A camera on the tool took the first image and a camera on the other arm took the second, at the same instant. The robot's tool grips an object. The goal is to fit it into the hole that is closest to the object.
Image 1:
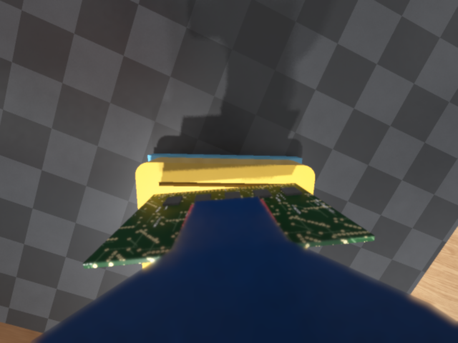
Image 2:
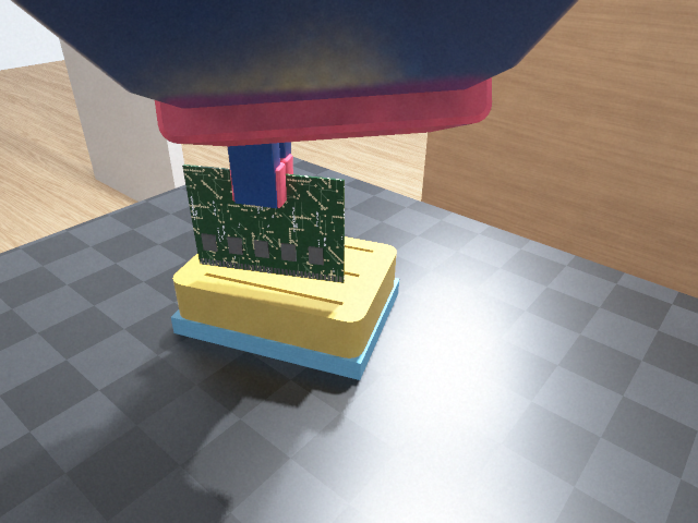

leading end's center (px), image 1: (225, 189)
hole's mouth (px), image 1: (225, 184)
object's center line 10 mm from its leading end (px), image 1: (226, 195)
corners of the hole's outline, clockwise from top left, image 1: (159, 181), (288, 183), (288, 187), (160, 186)
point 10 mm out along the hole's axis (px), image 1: (225, 189)
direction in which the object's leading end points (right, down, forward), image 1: [-0.06, -0.21, 0.98]
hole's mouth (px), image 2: (271, 288)
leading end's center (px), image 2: (270, 272)
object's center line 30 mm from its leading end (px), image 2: (265, 220)
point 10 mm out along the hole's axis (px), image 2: (270, 272)
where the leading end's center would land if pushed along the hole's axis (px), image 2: (271, 288)
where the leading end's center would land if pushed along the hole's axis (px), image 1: (225, 184)
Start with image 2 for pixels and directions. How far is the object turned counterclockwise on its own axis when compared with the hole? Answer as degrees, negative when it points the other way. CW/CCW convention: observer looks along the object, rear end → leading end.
5
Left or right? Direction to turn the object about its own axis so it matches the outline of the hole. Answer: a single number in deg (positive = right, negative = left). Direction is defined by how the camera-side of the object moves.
-5
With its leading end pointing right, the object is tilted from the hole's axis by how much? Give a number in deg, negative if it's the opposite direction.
1
